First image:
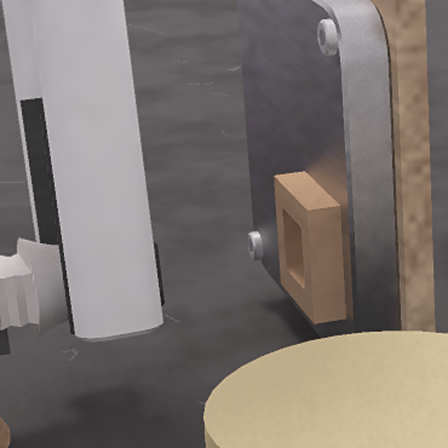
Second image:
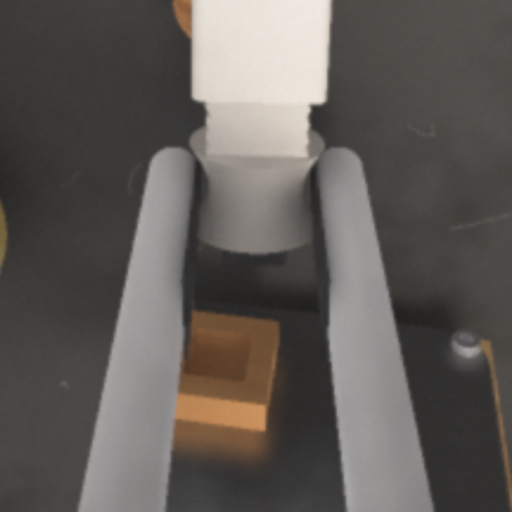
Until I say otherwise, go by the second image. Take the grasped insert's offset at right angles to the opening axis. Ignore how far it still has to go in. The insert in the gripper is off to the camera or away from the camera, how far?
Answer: Away from the camera, 1.4 mm.
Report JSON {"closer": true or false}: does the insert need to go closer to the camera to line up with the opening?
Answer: {"closer": true}
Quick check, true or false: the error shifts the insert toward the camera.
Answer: False
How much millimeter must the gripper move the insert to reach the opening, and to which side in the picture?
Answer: 7.4 mm to the left
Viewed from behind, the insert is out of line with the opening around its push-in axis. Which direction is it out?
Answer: Counterclockwise
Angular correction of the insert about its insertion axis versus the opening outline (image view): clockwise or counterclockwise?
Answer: clockwise
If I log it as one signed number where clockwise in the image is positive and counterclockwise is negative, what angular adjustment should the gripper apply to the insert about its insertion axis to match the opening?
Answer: 8.1°
